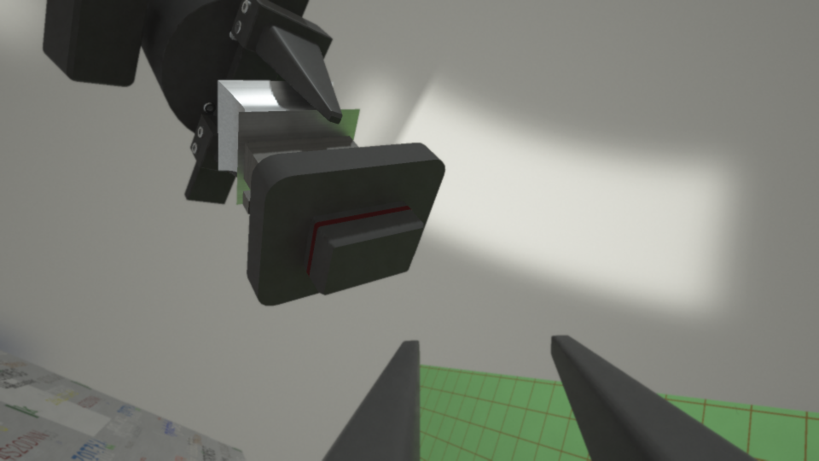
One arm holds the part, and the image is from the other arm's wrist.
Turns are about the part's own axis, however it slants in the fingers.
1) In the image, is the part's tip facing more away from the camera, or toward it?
Toward
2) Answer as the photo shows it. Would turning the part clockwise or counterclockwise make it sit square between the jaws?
Clockwise
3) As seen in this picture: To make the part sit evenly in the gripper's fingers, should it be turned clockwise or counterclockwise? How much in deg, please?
Clockwise, 18.4°
